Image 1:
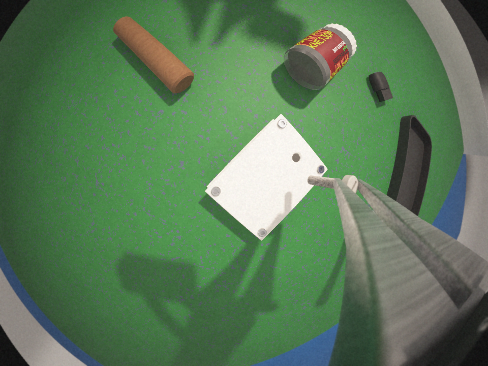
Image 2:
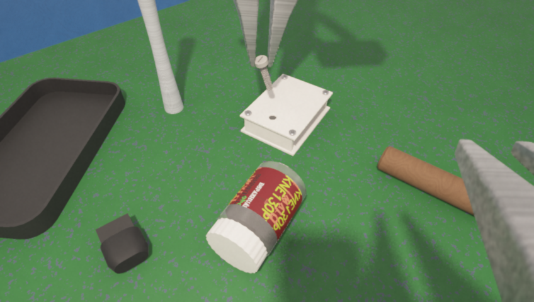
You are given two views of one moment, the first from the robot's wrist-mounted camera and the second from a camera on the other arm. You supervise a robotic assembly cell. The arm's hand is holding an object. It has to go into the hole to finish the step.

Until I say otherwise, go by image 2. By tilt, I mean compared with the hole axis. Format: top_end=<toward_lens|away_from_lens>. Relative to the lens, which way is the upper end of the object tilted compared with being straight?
top_end=toward_lens

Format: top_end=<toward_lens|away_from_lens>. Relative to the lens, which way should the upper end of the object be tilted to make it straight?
top_end=away_from_lens

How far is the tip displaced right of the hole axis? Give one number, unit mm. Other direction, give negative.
-3

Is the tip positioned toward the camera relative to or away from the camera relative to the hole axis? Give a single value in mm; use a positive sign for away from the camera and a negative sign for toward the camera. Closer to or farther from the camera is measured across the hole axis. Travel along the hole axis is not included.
13

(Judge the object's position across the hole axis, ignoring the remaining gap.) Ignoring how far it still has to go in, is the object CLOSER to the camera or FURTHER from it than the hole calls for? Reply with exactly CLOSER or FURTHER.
FURTHER

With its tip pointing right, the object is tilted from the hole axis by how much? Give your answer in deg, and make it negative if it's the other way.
15

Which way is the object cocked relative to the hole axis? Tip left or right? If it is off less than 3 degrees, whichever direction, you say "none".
right
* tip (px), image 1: (310, 179)
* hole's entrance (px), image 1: (296, 157)
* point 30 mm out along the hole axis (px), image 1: (318, 158)
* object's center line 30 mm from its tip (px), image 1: (349, 186)
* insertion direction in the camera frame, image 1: [-0.14, -0.15, 0.98]
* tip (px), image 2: (270, 88)
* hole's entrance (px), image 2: (272, 116)
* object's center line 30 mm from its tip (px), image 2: (261, 61)
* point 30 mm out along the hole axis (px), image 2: (273, 90)
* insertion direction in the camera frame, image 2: [-0.02, 0.67, 0.74]
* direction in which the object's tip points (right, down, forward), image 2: [0.24, 0.60, 0.76]
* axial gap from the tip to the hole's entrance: 22 mm
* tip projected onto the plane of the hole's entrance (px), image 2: (269, 107)
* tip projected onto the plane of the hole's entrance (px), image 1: (296, 176)

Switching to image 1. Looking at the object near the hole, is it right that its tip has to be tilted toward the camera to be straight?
No
